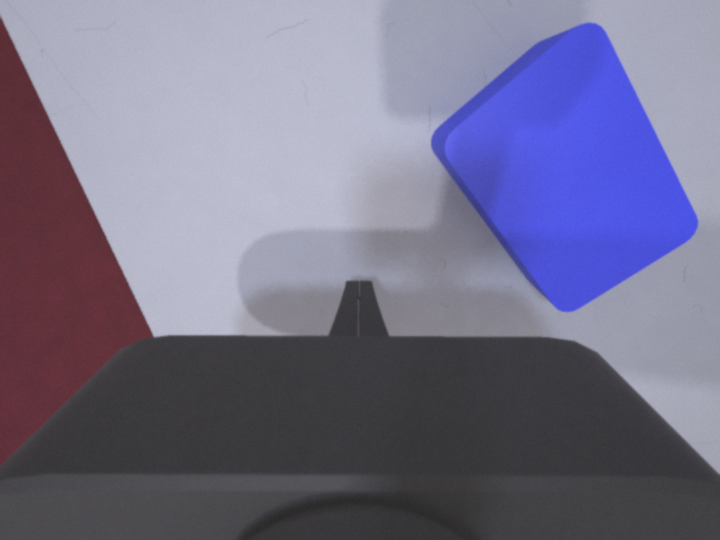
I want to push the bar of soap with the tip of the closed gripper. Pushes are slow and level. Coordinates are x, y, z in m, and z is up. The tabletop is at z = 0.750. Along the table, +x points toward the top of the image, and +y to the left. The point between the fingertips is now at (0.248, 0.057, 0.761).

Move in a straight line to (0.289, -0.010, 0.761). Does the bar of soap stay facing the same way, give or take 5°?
Yes

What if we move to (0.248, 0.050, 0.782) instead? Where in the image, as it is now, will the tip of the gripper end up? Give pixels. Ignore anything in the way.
(375, 323)
